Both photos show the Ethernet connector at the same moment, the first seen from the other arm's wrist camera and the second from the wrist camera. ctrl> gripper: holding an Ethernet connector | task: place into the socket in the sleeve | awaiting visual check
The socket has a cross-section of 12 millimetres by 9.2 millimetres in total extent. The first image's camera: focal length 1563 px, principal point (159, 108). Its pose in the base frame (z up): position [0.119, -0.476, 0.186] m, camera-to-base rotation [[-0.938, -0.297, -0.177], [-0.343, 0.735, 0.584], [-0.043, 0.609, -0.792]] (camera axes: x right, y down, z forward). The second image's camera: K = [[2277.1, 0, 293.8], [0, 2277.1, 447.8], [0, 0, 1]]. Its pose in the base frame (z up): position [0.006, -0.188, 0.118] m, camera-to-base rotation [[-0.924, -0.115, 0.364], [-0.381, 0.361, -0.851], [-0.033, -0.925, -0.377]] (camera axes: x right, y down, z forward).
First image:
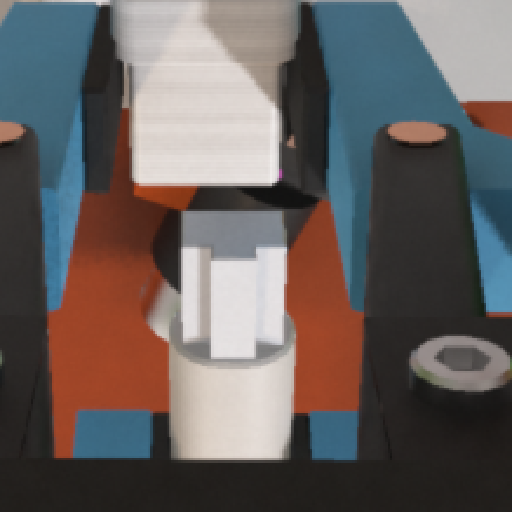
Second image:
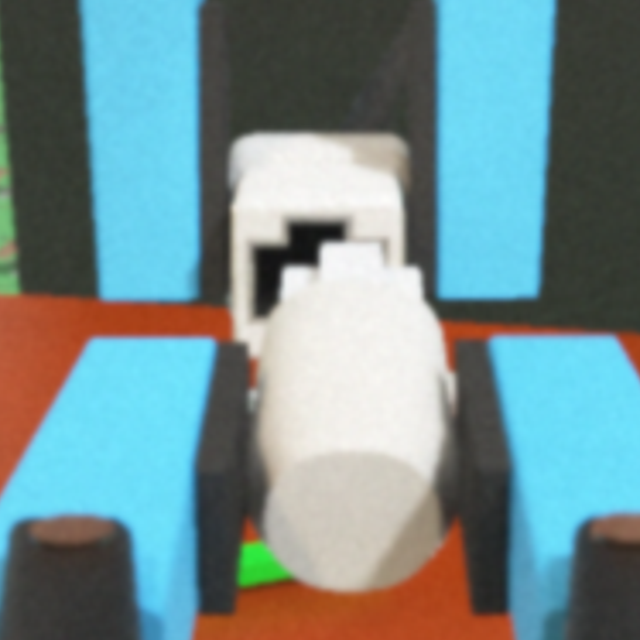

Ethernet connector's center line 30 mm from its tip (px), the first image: (231, 417)
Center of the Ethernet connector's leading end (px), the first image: (233, 227)
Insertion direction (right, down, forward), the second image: [0.02, -0.33, 0.95]
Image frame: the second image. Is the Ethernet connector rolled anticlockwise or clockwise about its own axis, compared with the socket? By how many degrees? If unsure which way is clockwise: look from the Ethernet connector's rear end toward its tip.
0°
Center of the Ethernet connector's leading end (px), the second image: (351, 304)
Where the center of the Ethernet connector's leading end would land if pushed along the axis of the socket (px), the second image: (351, 273)
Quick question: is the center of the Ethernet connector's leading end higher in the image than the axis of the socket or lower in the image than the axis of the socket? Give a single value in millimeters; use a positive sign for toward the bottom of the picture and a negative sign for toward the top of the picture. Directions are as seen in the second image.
-0.8
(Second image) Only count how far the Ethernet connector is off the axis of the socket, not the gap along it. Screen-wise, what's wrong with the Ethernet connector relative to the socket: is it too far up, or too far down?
It's too far up on the screen.
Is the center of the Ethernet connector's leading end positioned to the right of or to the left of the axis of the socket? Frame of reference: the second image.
Right
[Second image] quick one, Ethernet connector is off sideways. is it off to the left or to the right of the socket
to the right
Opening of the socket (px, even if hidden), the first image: (205, 145)
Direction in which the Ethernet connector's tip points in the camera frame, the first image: [-0.02, -0.83, -0.56]
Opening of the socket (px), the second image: (317, 281)
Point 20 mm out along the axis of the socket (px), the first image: (205, 285)
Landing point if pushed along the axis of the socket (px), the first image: (234, 149)
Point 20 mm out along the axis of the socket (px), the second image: (314, 341)
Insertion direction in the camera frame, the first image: [-0.02, -0.83, -0.56]
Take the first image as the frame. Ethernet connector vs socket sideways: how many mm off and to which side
3.2 mm, right
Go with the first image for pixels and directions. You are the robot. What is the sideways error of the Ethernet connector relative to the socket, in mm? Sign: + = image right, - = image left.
+3.2 mm
